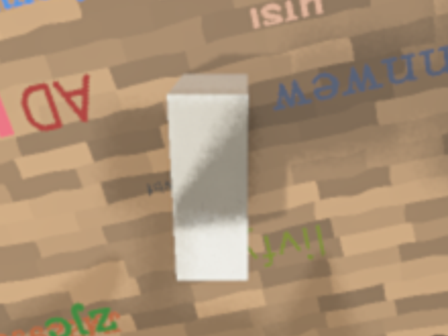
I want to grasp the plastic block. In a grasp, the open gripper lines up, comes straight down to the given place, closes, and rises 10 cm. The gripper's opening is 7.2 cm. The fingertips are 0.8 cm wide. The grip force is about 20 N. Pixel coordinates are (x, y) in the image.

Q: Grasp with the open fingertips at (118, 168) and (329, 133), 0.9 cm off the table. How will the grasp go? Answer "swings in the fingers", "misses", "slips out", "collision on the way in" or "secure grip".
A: secure grip
